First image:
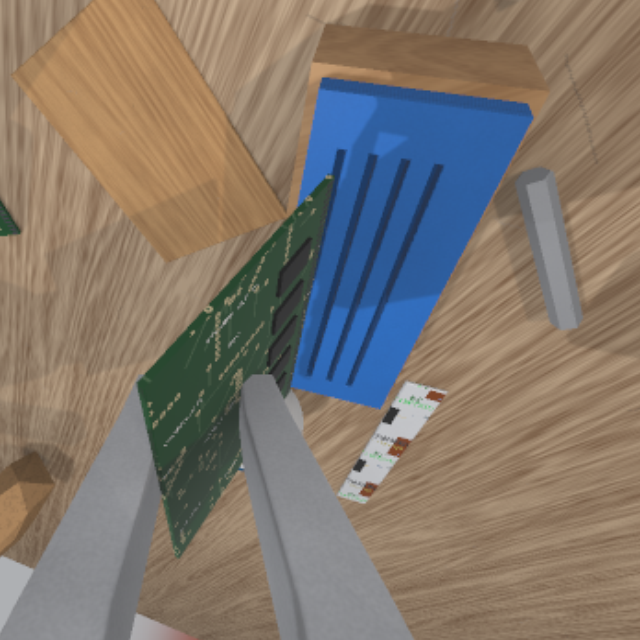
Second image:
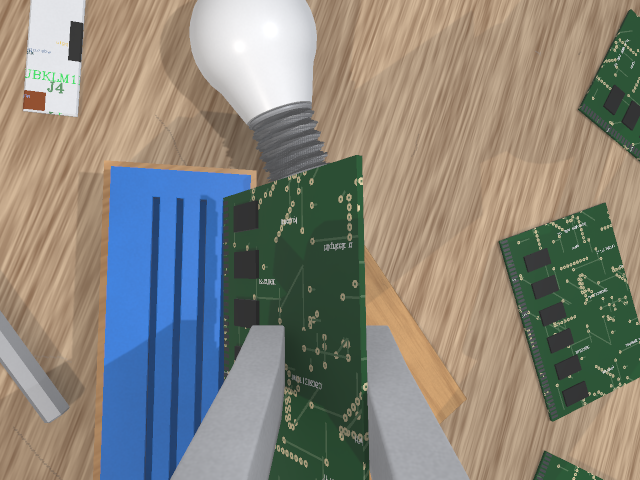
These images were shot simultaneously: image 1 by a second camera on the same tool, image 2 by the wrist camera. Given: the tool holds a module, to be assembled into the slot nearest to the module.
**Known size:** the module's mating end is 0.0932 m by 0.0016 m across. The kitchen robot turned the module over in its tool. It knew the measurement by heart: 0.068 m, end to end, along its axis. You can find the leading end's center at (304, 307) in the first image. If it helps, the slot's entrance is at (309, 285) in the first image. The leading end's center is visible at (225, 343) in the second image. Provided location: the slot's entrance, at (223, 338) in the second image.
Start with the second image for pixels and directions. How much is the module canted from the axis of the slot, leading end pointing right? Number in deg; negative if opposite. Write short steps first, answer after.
Leading end at (225, 343)
50 mm back along its center line: (315, 366)
If it were straight, that would be at (247, 381)
The difference has a component of 69.8 px right
At about 4.33 px/mm, that's 69.8 / 4.33 = 16.1 mm
Its rear end leans asin(16.1 / 50) = 19° that way, so its leading end points left
So: -19
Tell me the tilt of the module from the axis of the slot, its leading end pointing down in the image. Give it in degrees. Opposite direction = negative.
+2
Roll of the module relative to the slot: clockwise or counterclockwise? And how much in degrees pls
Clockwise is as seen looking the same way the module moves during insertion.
counterclockwise, 1°
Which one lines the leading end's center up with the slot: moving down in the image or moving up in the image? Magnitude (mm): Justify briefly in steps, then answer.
Leading end at (225, 343), slot at (223, 338)
Gap along the axis ≈ 9.8 mm
Pushed straight in, it lands at (223, 338)
Its miss has a component of 0.1 px up in the image
Scale that way ≈ 2.99 px/mm
Offset = 0.1 / 2.99 = 0.0 mm
So: 0.0 mm
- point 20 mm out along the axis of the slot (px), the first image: (299, 333)
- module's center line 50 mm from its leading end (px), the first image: (210, 436)
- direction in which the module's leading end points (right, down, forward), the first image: [0.57, -0.60, 0.55]
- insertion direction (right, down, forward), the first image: [0.28, -0.68, 0.67]
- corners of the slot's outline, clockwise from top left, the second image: (222, 205), (229, 205), (223, 474), (216, 475)
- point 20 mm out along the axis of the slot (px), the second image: (229, 349)
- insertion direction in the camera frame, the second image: [-0.28, 0.04, 0.96]
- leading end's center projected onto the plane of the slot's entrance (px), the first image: (309, 285)
